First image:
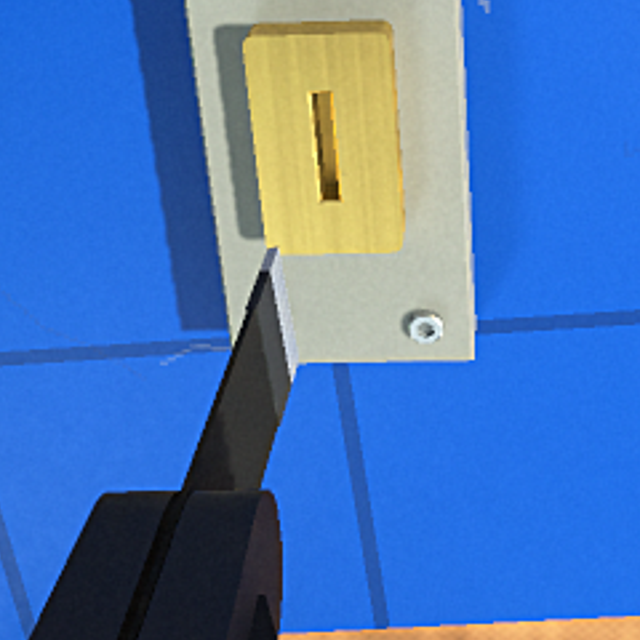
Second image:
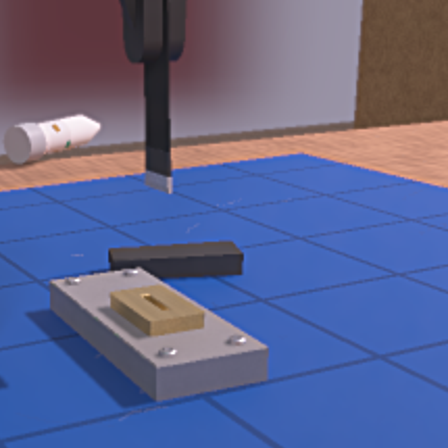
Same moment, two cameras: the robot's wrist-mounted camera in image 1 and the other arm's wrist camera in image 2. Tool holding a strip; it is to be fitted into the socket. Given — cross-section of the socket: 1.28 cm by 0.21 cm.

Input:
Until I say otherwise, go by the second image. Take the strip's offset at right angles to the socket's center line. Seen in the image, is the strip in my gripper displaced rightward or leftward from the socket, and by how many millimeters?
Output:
Rightward, 0.7 mm

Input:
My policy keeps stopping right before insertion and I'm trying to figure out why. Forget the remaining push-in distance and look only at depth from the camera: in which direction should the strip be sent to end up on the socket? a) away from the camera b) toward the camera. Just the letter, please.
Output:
a

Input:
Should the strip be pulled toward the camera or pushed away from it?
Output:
pushed

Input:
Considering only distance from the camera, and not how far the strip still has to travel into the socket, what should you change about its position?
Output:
Move it farther from the camera
